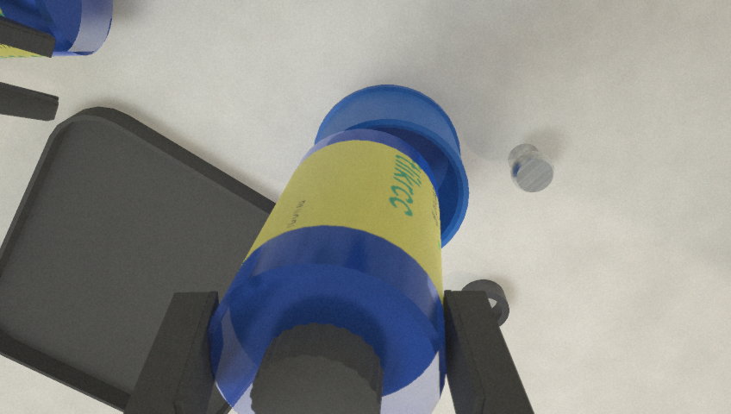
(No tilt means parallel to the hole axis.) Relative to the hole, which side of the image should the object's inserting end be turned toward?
Left
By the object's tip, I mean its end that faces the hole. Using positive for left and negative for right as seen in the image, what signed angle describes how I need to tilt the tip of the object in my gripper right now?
4°
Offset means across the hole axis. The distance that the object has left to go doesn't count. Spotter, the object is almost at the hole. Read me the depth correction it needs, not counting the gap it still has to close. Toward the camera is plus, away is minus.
-4 mm
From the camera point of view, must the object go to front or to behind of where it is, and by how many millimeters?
To behind, 4 mm
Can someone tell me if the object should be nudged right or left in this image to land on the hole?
It should be nudged right.
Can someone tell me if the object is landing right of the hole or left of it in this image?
It's landing left of it.
